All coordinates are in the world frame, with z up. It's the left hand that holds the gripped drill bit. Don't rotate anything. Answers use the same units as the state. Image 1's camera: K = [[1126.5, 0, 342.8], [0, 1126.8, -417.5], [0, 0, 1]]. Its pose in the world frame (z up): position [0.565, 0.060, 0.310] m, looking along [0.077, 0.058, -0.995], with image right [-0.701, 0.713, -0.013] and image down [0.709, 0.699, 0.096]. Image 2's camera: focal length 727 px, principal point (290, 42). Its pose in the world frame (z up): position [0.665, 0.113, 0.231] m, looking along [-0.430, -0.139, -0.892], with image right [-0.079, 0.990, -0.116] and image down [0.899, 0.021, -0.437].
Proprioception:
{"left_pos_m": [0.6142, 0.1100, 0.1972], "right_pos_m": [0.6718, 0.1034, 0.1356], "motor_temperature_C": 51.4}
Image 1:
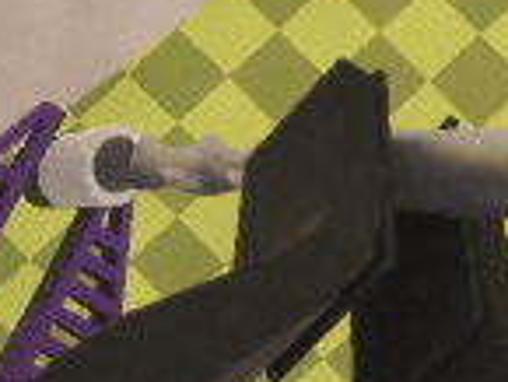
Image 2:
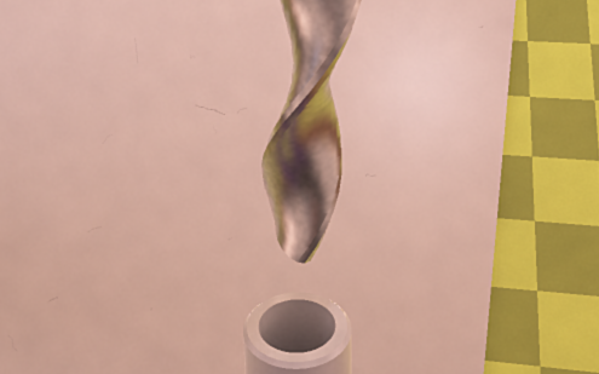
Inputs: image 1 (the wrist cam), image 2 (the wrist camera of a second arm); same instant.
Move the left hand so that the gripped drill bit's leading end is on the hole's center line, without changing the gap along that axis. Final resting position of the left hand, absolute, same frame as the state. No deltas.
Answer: [0.6142, 0.1100, 0.1972]
